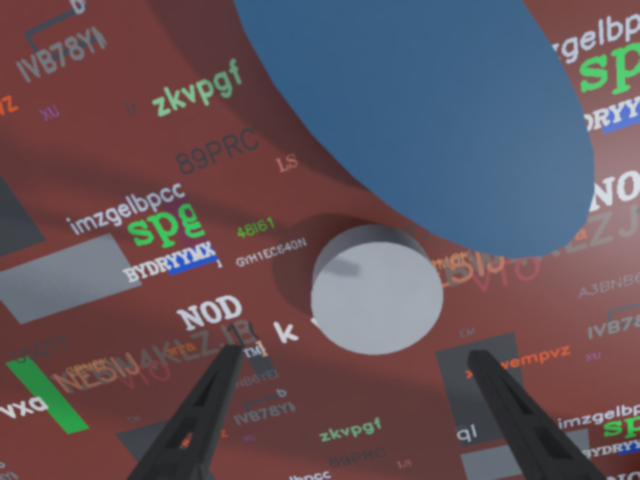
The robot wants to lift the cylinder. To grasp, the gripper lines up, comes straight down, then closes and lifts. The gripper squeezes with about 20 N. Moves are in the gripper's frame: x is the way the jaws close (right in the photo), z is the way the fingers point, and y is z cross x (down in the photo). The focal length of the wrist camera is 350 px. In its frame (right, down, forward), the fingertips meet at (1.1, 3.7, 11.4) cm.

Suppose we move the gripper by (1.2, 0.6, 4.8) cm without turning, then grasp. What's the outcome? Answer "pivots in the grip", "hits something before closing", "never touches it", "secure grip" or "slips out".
secure grip
